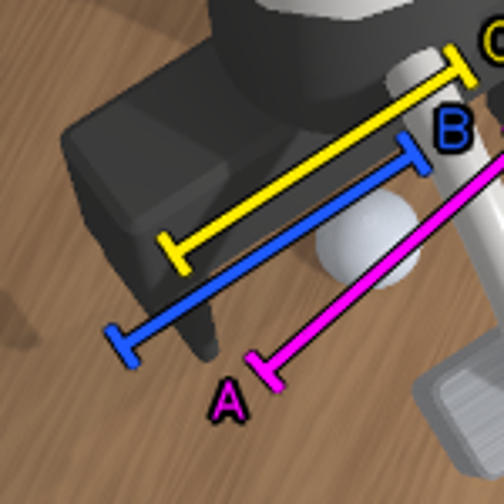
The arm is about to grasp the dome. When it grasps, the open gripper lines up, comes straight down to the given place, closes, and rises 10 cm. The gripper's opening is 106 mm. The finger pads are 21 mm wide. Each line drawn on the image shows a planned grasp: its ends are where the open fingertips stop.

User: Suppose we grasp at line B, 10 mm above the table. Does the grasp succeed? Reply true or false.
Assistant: false
